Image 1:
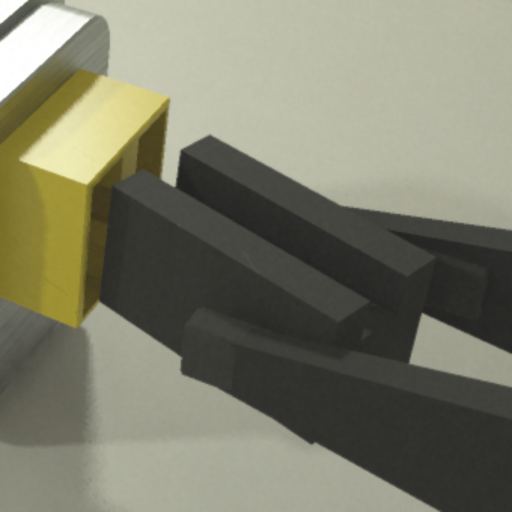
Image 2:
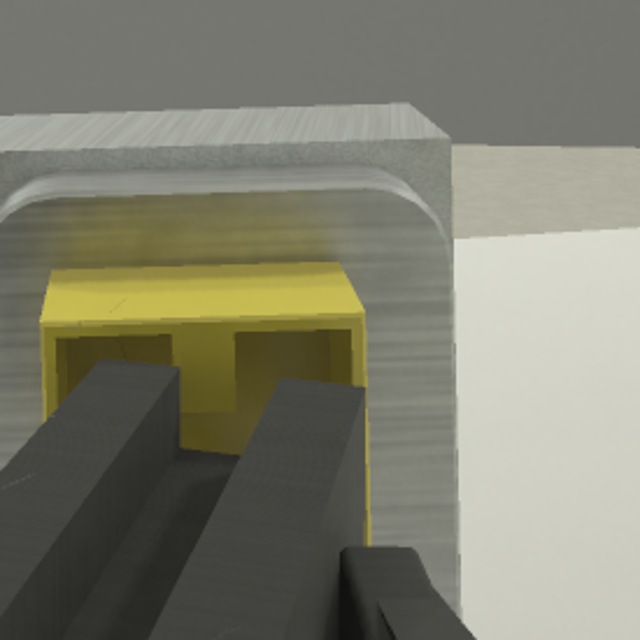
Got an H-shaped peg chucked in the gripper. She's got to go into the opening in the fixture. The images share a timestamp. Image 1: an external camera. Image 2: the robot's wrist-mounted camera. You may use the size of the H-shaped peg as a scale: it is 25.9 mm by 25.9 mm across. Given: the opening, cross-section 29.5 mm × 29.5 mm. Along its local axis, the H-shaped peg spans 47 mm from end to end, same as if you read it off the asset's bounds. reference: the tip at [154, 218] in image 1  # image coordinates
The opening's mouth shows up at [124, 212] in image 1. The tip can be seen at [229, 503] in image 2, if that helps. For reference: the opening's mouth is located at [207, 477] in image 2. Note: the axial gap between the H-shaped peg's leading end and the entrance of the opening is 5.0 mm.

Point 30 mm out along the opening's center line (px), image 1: [282, 270]
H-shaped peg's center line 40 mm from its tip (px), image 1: [339, 330]
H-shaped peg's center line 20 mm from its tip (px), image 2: [177, 611]
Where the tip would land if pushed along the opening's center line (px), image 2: [226, 480]
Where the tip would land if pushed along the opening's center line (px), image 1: [129, 208]
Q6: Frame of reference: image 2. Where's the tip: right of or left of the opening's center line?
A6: Right
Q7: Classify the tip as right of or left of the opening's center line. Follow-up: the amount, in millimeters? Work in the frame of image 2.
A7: Right, 2 mm
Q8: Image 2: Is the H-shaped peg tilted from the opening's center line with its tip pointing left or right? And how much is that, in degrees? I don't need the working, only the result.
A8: Right, 16°
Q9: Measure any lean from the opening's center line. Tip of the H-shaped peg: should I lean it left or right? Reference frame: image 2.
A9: Left.
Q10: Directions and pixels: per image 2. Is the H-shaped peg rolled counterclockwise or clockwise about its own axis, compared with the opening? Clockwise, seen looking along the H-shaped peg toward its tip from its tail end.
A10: Clockwise
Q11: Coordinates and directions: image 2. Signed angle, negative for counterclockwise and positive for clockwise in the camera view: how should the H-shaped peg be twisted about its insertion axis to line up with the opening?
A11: -2°
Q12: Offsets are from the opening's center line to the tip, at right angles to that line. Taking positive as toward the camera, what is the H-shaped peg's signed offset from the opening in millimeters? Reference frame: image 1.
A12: -2 mm
